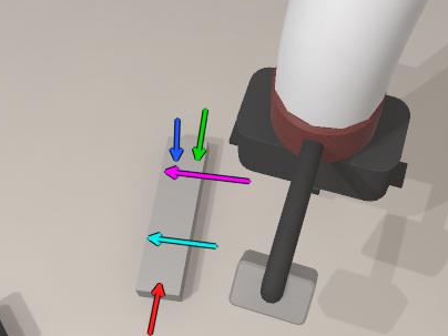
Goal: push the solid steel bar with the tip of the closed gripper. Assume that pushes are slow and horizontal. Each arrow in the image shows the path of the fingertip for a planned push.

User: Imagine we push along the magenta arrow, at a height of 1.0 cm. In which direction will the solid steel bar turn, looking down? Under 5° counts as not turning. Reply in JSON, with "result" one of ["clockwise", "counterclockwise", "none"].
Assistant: {"result": "counterclockwise"}

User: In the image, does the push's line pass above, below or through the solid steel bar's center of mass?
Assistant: Above it

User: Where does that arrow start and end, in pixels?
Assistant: From (248, 181) to (167, 171)
